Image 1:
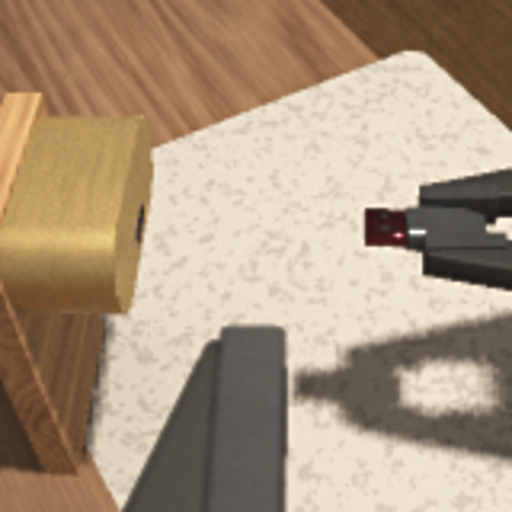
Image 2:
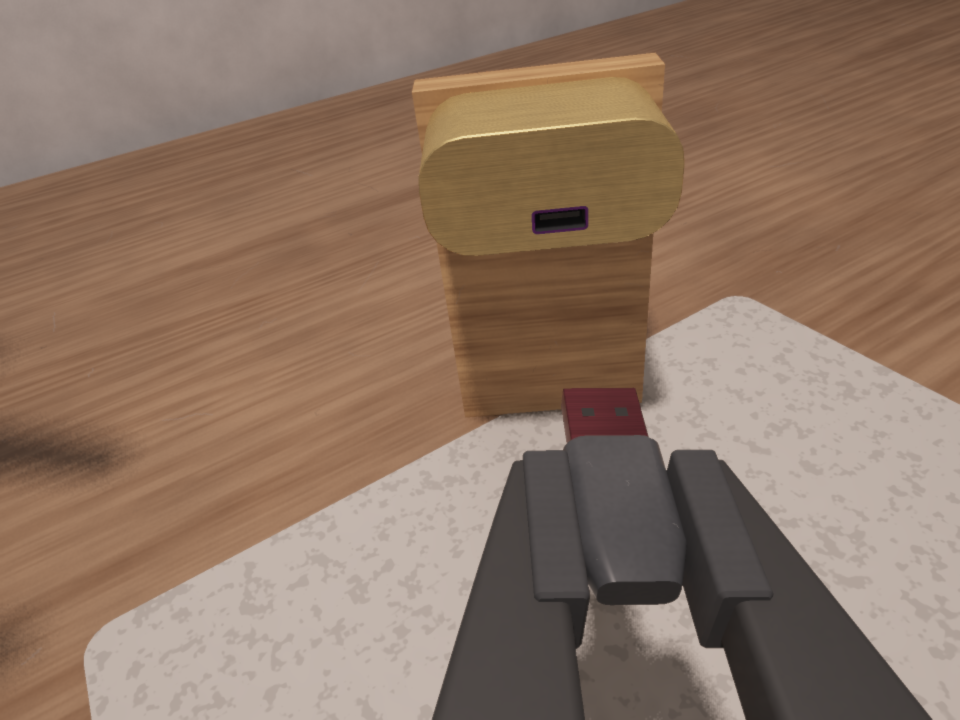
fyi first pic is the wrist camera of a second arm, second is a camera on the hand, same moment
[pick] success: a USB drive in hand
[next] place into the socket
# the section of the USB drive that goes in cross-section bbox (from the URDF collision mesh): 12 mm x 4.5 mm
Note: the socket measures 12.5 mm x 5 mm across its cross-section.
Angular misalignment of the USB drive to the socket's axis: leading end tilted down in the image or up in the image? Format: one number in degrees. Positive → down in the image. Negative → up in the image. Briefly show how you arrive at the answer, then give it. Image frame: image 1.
Leading end at x=364, y=226
30 mm back along its center line: x=466, y=230
If it were straight, that would be at x=467, y=227
The difference has a component of 3.5 px down in the image
At about 3.44 px/mm, that's 3.5 / 3.44 = 1.0 mm
Its rear end leans asin(1.0 / 30) = 2° that way, so its leading end points up in the image
Final answer: -2
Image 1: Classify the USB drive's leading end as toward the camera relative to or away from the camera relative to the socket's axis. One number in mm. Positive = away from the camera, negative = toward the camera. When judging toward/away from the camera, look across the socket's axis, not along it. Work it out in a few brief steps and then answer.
Image 1: leading end at x=364, y=226, socket at x=140, y=224
Image 2: leading end at x=597, y=396, socket at x=560, y=220
Let g be the gap along the axis, d the offset away from image 1's camera, and s the offset downward in image 1
s ≈ 0.0 mm
In image 1 it looks 64.1 mm out along the axis: 0.98 g + 0.19 d = 64.1
In image 2 it looks 29.6 mm out along the axis: 0.46 g + 0.75 d + 0.47 s = 29.6
Solving: g = 65.6 mm, d = -0.7 mm
Final answer: -0.7
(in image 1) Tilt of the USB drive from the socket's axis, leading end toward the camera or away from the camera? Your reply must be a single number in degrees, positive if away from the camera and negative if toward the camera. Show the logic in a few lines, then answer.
If it were straight, the USB drive would be seen about 92° from end-on
It's seen about 94° from end-on
Its rear end leans 94 - 92 = 2° away from the camera, so its leading end points toward the camera
Final answer: -2
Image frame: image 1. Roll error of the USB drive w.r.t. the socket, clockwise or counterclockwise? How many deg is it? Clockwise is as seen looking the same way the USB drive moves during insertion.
clockwise, 6 degrees
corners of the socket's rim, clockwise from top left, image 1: x=141, y=203, x=144, y=214, x=138, y=246, x=135, y=234
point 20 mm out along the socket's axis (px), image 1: x=207, y=225
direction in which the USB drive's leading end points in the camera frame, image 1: [-1.00, -0.04, -0.03]
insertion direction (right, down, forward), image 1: [-1.00, -0.01, 0.01]
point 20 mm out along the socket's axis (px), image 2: x=569, y=261
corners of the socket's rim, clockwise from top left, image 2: x=534, y=213, x=585, y=208, x=585, y=227, x=535, y=231
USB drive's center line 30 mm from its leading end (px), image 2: x=631, y=556
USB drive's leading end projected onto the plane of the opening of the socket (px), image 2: x=557, y=218
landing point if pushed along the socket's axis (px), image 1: x=139, y=224
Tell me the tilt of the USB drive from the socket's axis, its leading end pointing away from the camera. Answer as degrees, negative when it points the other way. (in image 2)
-3
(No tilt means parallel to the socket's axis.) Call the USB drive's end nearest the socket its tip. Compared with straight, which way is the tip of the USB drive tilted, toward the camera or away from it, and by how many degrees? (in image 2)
Toward the camera, 3°
